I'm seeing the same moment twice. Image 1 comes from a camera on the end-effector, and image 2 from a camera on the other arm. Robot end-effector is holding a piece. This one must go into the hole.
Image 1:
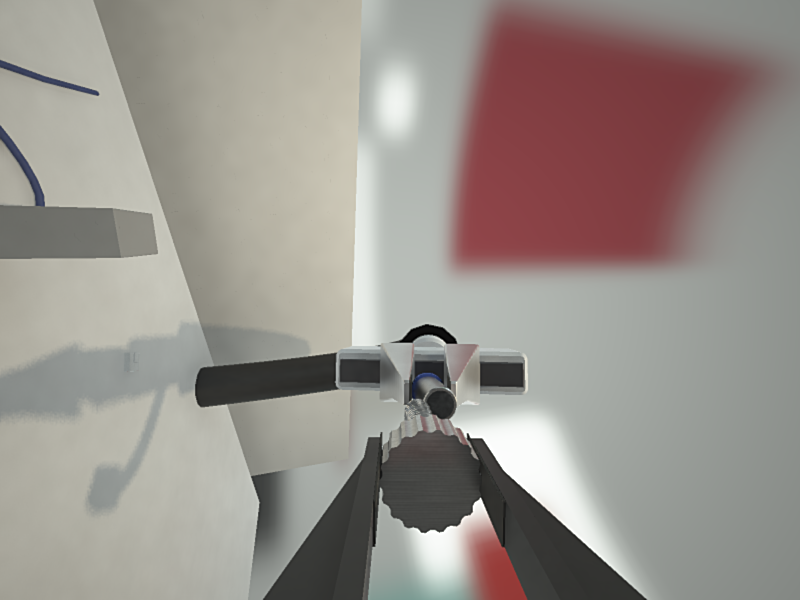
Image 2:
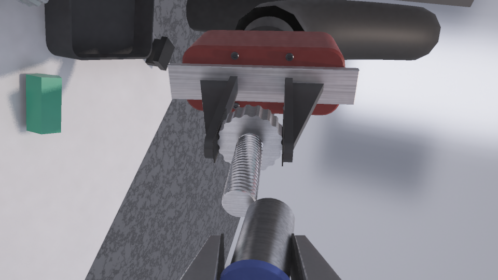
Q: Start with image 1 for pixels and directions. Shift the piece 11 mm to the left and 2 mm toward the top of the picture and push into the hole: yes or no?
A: No. That move goes the wrong way. Tilt the piece's rear end 5° to the right and 5° toward the top of the picture, pivoting on its tip. Shift the piece 11 mm to the right and 2 mm toward the top of the picture. Then push it straight in.
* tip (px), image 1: (417, 411)
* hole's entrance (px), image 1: (440, 404)
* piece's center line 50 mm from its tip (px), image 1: (430, 479)
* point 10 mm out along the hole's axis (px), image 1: (445, 411)
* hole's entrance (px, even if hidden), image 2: (270, 218)
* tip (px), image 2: (238, 204)
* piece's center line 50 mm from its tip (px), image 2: (251, 134)
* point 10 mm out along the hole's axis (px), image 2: (273, 200)
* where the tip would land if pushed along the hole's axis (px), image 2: (237, 208)
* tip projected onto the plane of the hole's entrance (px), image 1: (416, 410)
